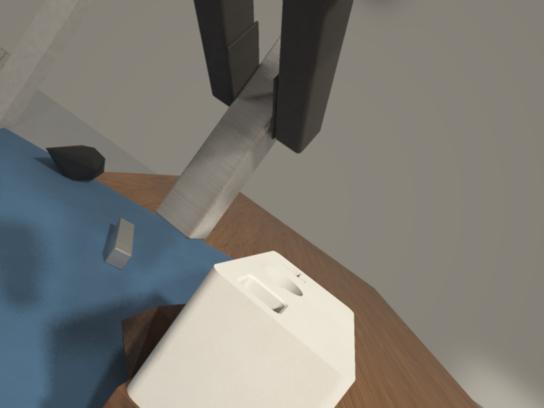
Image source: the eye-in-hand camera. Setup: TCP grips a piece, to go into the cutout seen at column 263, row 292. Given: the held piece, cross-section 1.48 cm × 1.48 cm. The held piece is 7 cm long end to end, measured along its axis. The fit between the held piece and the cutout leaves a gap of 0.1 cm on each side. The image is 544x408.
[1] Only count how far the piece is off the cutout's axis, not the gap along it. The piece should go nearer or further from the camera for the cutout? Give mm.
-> Further, 7.3 mm.
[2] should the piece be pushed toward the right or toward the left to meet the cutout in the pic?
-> toward the right
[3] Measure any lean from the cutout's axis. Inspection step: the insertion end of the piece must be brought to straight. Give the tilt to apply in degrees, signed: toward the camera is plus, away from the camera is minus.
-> -2°
